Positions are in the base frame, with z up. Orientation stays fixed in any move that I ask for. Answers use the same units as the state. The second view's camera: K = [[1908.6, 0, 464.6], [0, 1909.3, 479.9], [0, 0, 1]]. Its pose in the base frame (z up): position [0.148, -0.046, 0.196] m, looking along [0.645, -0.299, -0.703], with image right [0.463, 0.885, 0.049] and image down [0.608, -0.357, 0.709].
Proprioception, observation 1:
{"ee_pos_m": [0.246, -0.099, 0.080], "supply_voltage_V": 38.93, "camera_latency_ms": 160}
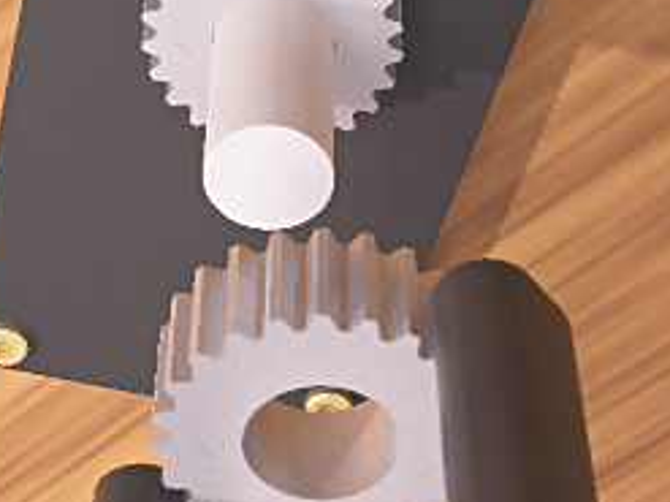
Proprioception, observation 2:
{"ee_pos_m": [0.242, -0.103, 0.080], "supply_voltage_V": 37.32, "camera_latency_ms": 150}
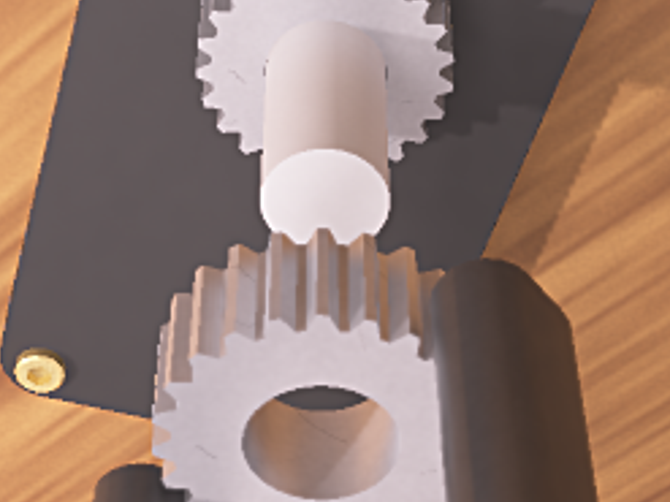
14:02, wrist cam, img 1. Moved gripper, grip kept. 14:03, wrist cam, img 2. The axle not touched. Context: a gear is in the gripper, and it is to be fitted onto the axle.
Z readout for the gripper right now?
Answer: 0.080

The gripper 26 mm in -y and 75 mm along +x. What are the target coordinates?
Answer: [0.317, -0.129, 0.080]

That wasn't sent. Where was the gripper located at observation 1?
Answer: [0.246, -0.099, 0.080]

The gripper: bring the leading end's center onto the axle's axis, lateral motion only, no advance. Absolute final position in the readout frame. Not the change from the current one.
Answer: [0.247, -0.106, 0.080]
